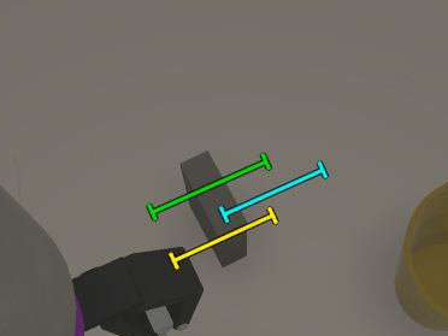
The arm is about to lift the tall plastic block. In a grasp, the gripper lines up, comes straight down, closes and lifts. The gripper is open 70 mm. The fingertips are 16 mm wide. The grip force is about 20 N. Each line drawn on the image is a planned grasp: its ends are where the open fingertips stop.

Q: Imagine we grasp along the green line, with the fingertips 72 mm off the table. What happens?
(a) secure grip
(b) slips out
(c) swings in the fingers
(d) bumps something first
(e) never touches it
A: e
